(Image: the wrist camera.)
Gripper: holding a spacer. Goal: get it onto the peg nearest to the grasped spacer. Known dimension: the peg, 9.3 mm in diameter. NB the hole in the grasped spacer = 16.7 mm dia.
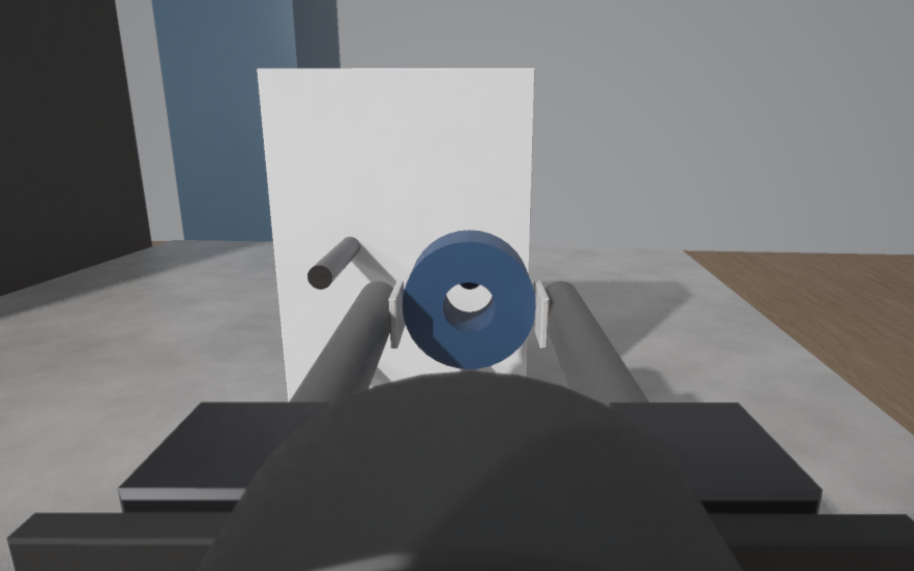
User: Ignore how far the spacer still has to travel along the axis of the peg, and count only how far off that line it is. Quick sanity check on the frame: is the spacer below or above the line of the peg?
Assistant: Below
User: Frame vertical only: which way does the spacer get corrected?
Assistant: Toward the top
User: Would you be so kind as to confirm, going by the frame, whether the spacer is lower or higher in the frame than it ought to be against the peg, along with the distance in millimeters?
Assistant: Lower, 2.1 mm
